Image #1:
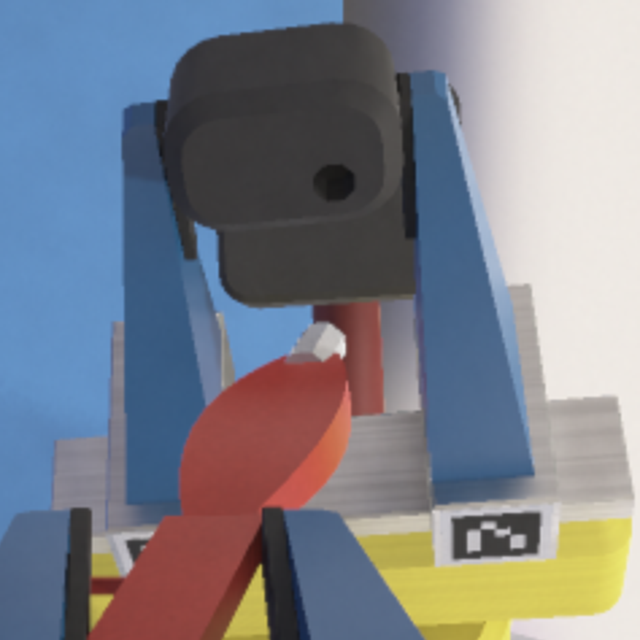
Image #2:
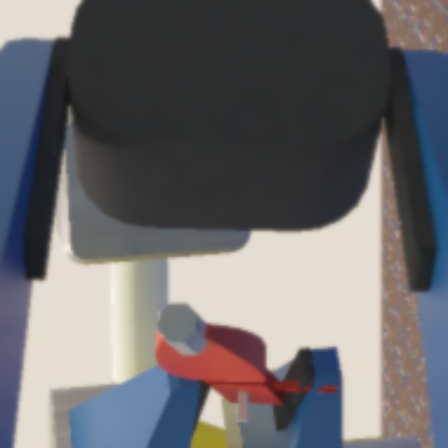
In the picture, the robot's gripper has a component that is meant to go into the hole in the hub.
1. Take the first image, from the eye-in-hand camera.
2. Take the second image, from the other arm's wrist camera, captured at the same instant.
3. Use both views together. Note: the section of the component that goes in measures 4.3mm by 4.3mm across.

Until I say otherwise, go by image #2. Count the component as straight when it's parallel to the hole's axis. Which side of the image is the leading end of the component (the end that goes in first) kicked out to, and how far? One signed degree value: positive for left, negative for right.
12°
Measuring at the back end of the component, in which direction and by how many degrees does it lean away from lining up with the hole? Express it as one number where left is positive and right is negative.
-12°
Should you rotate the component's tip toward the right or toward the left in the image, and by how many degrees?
Toward the right, 12°
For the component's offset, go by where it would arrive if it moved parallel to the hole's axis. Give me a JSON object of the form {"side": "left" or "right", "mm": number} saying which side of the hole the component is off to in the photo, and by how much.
{"side": "right", "mm": 1.7}
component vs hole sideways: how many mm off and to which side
1.7 mm, right
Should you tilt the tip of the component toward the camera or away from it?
away
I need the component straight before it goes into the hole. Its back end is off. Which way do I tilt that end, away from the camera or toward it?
Toward the camera.
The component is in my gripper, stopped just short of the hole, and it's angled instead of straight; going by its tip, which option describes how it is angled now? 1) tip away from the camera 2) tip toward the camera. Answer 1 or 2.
2
